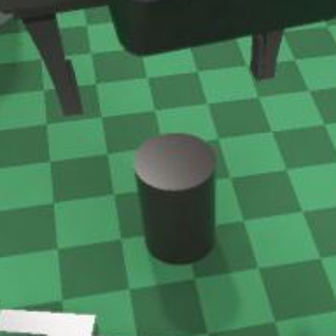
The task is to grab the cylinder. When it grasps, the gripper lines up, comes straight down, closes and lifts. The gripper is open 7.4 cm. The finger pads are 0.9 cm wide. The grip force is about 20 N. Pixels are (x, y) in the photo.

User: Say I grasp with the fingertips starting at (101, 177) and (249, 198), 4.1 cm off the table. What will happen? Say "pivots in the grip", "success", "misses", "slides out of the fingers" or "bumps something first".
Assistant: success
